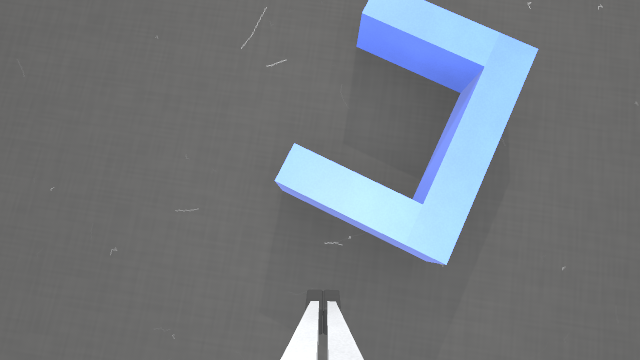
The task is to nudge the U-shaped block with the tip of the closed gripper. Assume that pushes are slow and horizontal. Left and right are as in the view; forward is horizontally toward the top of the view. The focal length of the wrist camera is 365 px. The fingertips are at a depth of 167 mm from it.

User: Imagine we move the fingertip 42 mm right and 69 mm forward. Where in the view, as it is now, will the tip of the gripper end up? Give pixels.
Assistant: (408, 154)

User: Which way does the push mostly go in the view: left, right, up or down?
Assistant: up

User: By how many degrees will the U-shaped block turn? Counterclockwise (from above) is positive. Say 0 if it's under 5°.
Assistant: 0
